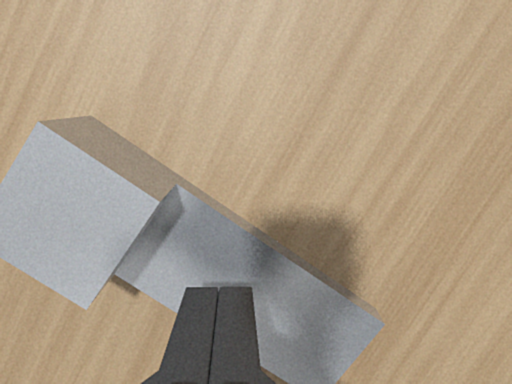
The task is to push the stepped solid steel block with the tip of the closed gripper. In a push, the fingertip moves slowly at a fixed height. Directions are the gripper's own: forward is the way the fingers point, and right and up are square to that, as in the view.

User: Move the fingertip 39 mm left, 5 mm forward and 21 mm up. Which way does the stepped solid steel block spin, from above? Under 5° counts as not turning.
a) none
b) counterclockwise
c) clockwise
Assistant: a
